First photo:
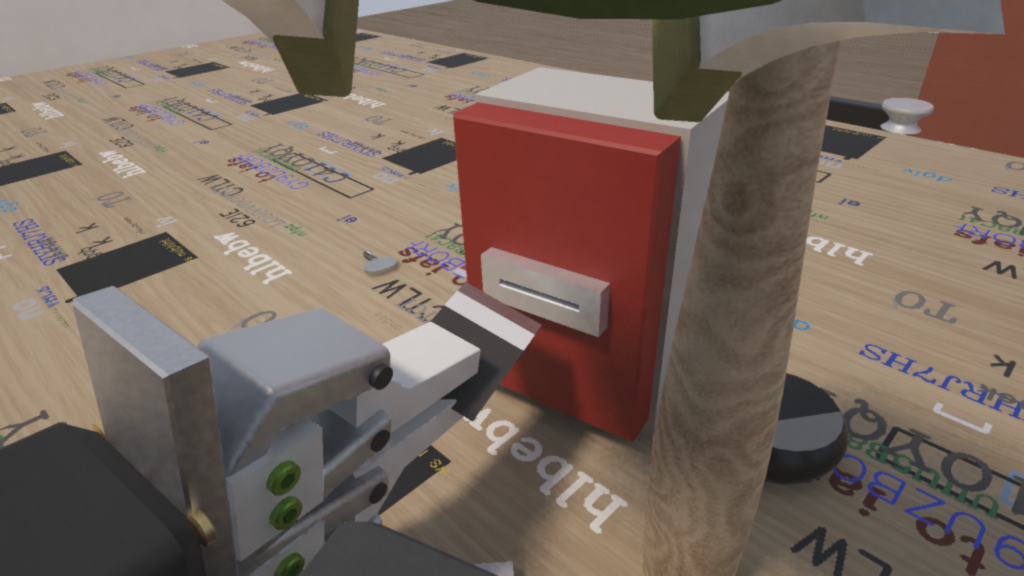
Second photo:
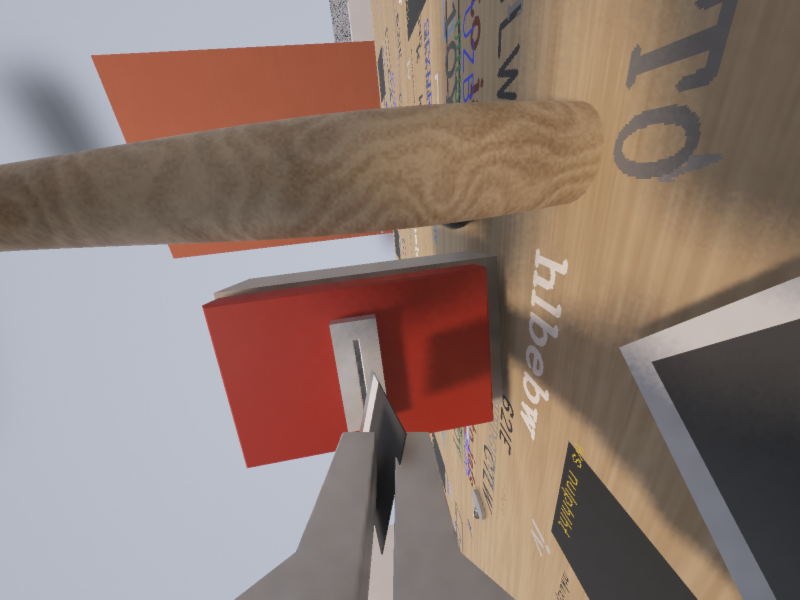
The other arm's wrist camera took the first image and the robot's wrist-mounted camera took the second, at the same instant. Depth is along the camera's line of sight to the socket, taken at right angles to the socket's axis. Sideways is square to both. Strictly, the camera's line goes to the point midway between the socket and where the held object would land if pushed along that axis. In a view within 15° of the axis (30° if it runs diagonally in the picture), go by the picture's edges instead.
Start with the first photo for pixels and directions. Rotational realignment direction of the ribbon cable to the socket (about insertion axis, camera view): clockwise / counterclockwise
counterclockwise

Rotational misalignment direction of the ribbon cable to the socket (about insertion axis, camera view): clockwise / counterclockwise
clockwise

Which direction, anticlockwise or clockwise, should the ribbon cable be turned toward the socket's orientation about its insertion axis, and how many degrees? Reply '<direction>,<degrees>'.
anticlockwise,19

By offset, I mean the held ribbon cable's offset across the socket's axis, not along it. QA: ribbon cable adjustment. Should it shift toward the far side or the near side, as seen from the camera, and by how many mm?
Near side, 3.8 mm

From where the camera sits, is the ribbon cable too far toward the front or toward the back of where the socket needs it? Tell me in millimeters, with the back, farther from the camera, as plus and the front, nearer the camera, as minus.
+3.8 mm

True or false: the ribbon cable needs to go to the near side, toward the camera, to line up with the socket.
True

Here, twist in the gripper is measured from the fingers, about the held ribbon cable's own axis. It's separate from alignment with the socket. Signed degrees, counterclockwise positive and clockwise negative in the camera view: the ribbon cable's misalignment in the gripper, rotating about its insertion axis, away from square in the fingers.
-11°

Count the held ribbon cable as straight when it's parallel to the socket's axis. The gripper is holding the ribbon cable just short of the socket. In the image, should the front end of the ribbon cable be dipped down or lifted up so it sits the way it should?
down

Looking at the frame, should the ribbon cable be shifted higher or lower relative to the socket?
Lower

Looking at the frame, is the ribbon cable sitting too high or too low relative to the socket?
Too high
